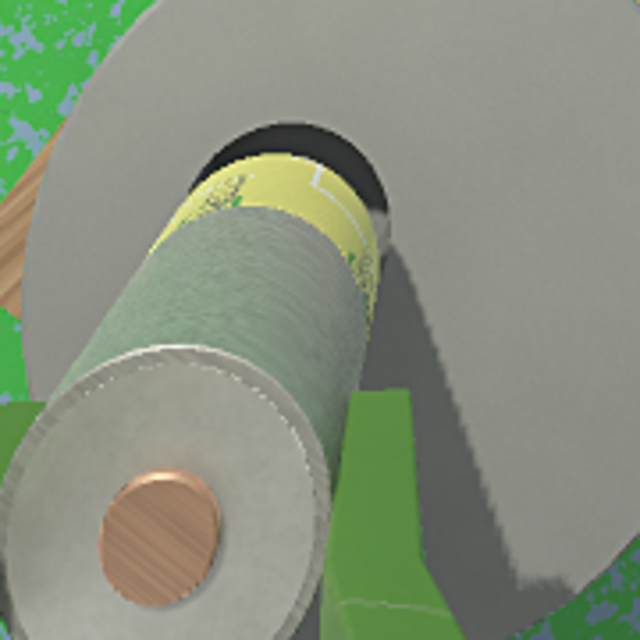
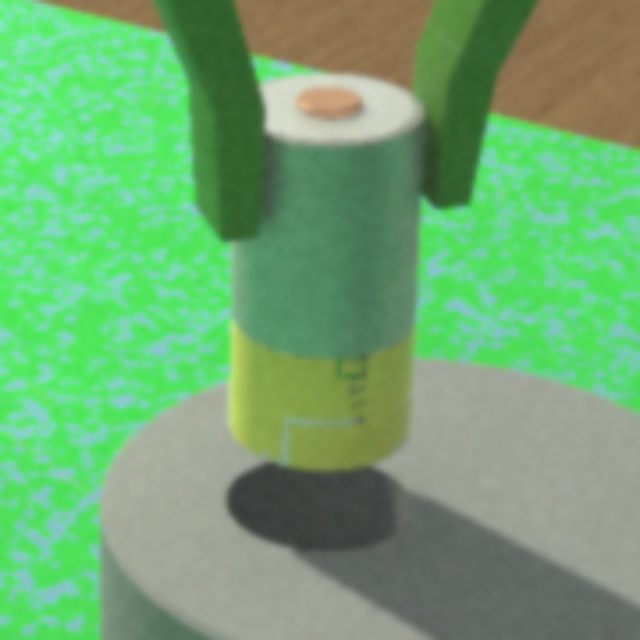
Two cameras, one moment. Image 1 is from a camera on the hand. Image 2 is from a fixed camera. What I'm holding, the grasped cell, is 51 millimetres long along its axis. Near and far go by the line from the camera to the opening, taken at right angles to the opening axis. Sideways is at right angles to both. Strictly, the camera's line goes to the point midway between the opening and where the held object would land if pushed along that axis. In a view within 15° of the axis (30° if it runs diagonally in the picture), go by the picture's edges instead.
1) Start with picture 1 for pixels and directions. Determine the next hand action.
It's lined up and straight, so slide it straight in.
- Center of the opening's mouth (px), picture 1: (284, 234)
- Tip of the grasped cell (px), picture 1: (269, 269)
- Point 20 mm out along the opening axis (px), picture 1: (257, 301)
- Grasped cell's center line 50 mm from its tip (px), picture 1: (162, 530)
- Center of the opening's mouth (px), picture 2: (318, 502)
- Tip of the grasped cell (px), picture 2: (319, 427)
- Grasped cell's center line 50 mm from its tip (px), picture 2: (329, 106)
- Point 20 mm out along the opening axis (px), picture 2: (322, 381)
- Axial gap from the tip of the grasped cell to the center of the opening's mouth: 0.0123 m
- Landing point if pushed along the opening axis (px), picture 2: (317, 500)
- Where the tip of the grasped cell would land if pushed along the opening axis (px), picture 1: (285, 231)
